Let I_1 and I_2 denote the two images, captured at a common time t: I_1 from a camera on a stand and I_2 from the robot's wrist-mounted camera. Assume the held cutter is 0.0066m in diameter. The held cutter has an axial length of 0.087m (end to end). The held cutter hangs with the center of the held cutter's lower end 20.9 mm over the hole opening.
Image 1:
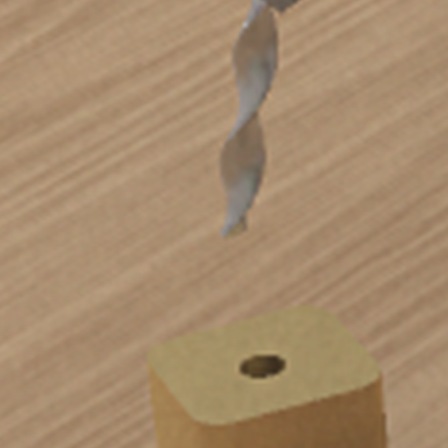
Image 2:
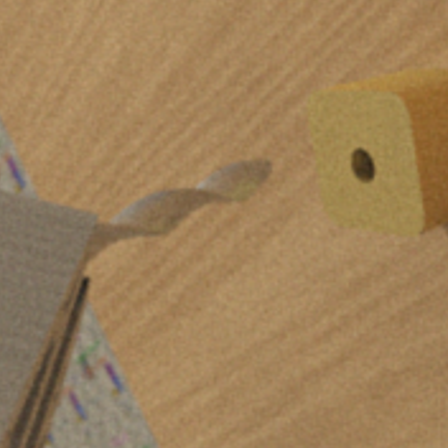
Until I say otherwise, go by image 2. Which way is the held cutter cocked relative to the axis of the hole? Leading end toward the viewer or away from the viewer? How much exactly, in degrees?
11 degrees away
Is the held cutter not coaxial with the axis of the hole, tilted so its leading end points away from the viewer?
Yes
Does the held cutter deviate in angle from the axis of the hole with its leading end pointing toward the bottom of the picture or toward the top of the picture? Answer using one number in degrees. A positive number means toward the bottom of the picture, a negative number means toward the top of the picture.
-4
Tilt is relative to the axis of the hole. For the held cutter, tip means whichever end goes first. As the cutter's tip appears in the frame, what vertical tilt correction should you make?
Tip tilted down
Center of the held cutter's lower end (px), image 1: [234, 229]
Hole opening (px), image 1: [262, 366]
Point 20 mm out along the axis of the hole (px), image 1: [249, 245]
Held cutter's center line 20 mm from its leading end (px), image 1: [249, 102]
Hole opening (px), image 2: [362, 165]
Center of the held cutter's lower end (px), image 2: [262, 172]
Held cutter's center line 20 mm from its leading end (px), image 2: [171, 209]
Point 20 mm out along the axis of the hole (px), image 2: [273, 194]
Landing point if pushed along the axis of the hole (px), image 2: [356, 144]
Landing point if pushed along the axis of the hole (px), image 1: [247, 355]
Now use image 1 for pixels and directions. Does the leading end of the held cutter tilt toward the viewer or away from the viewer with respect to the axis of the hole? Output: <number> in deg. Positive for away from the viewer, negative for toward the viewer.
-2
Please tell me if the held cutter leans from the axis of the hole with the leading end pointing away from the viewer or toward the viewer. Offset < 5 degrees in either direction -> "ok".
ok
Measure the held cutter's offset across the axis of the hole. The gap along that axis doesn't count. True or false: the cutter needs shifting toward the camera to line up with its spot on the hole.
True
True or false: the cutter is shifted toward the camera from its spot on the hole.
False
